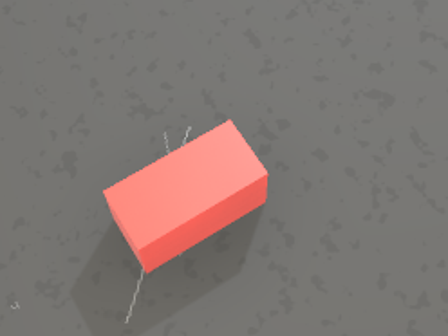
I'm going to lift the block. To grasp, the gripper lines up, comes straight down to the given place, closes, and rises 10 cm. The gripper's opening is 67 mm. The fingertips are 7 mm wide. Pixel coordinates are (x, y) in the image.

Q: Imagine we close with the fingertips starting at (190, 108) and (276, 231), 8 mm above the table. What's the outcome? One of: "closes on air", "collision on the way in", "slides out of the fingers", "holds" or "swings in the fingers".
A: holds
